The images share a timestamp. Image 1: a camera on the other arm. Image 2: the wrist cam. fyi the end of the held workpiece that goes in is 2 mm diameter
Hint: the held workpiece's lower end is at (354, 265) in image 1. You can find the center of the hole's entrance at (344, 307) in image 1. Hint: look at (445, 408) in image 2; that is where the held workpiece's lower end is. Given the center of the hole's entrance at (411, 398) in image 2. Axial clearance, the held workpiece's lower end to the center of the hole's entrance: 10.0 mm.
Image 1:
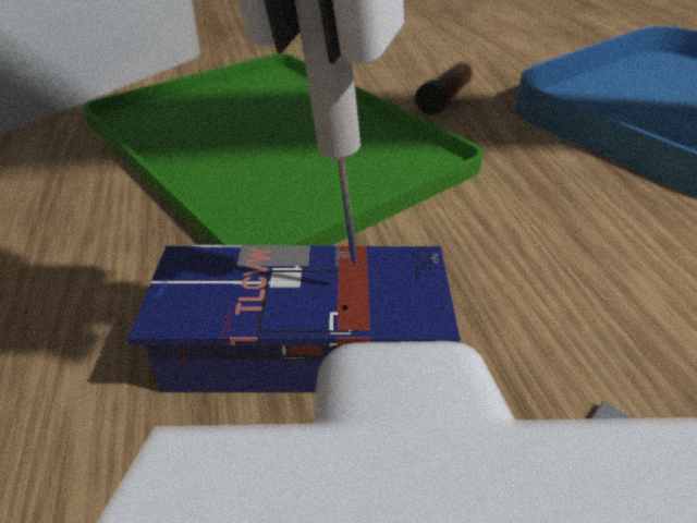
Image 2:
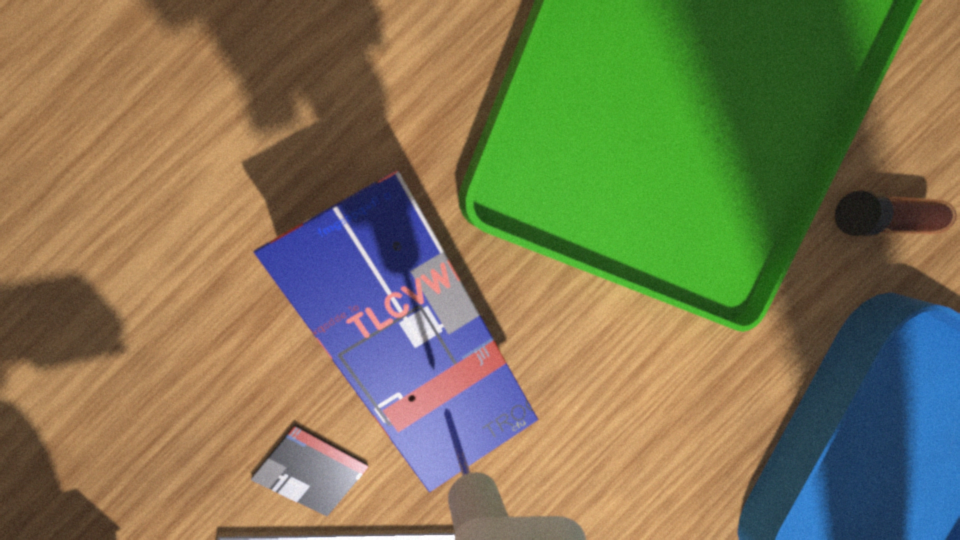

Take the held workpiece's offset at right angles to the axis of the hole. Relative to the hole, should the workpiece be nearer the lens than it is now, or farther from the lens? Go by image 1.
Nearer

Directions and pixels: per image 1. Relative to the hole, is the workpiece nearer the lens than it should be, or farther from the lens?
Farther
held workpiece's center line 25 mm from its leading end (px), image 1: (346, 198)
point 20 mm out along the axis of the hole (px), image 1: (344, 256)
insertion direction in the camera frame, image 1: [-0.01, 0.78, 0.63]
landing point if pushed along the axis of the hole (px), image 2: (438, 392)

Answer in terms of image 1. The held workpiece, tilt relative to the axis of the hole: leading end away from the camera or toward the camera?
away

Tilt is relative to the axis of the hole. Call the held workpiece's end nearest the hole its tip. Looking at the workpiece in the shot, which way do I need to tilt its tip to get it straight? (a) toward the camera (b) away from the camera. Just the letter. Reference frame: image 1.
a
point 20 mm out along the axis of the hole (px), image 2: (423, 434)

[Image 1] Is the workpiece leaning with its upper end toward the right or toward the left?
Its upper end is leaning toward the left.

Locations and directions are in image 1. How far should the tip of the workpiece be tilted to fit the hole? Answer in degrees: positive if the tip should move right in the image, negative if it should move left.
-6°
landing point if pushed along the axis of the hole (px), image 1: (354, 290)
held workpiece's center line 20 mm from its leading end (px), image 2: (456, 443)

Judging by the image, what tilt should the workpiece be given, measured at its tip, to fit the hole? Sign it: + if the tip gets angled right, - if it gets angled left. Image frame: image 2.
-3°

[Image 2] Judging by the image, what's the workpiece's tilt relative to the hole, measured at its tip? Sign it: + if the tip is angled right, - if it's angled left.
3°
